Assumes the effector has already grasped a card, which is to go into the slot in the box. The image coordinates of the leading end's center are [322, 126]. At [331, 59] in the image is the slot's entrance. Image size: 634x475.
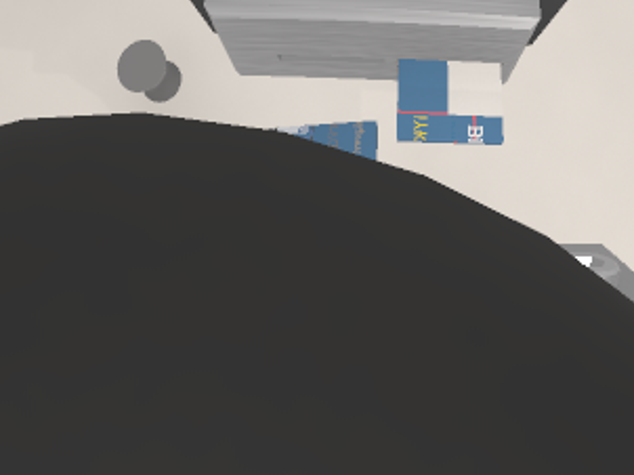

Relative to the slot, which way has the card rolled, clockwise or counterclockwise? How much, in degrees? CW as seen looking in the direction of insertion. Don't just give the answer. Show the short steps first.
Across its leading end, its midline runs from [270, 130] to [377, 122]
Matched to the slot, that would run from [268, 125] to [377, 127]
So it's rolled about 8° counterclockwise
Final answer: 8° counterclockwise
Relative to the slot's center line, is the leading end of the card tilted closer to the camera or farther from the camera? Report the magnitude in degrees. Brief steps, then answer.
If it were straight, the card would be seen about 72° from end-on
It's seen about 50° from end-on
Its rear end leans 72 - 50 = 22° closer to the camera, so its leading end points farther from the camera
Final answer: 22° farther
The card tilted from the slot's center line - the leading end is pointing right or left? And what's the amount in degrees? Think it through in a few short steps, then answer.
Leading end at [322, 126]
10 mm back along its center line: [319, 163]
If it were straight, that would be at [319, 171]
The difference has a component of 0.7 px left
At about 4.73 px/mm, that's 0.7 / 4.73 = 0.1 mm
Its rear end leans asin(0.1 / 10) = 1° that way, so its leading end points right
Final answer: 1° right
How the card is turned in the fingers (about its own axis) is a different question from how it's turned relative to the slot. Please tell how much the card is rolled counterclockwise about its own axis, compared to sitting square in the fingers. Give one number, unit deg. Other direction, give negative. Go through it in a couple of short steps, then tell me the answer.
Across its leading end, its midline runs from [270, 130] to [377, 122]
Square in the fingers, that would run from [268, 124] to [377, 129]
So it's rolled about 10° counterclockwise
Final answer: 10
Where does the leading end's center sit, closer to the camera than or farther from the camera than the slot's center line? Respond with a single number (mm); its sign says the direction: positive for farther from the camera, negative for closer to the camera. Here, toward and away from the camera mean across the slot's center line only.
-3.0
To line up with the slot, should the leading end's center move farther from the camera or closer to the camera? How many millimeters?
3.0 mm farther
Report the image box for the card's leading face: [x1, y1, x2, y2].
[268, 119, 377, 133]
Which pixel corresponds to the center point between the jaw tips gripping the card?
[316, 209]
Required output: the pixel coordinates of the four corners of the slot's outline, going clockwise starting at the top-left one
[277, 54], [385, 58], [384, 63], [279, 60]
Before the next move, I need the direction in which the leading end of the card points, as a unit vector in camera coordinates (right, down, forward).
[-0.03, -0.76, 0.64]
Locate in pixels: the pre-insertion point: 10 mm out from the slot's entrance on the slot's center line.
[328, 98]
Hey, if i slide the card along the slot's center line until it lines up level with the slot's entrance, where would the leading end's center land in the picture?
[328, 53]
